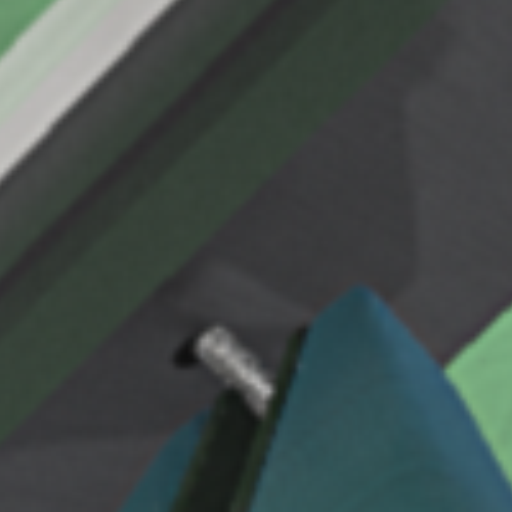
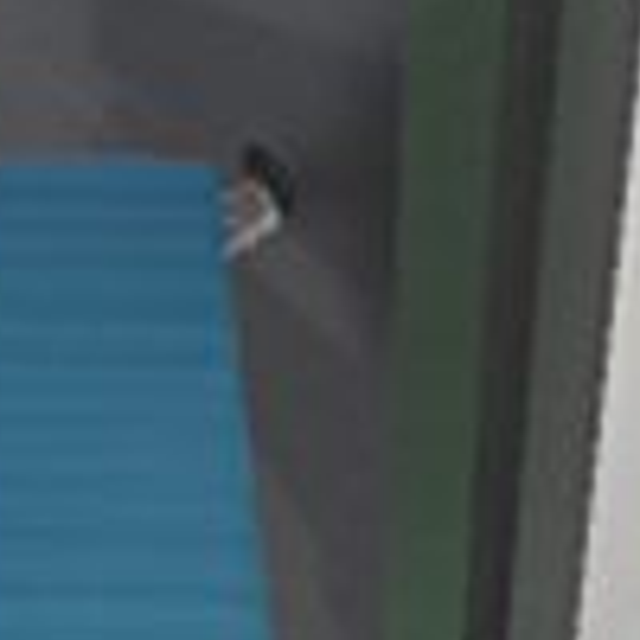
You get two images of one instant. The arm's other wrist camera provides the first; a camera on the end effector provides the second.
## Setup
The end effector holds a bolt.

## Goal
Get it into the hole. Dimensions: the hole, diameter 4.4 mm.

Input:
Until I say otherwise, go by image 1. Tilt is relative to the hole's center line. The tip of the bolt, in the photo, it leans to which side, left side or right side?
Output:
left

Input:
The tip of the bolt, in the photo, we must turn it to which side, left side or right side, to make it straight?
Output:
right

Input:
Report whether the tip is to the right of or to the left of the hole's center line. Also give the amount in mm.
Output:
1 mm right

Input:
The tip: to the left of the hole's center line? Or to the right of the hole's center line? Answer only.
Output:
right
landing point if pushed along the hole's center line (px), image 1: (209, 337)
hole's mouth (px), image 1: (196, 349)
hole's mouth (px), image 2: (267, 180)
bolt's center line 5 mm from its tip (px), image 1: (251, 380)
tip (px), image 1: (211, 341)
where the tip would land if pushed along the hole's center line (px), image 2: (266, 199)

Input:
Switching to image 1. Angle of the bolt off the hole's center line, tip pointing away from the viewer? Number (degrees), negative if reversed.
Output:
+2
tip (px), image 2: (261, 202)
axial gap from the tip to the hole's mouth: 0 mm

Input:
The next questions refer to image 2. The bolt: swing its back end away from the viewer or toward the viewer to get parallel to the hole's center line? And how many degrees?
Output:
Unclear from this view: probably between 29° toward and 2° away. I'd look again from closer, or from another side.
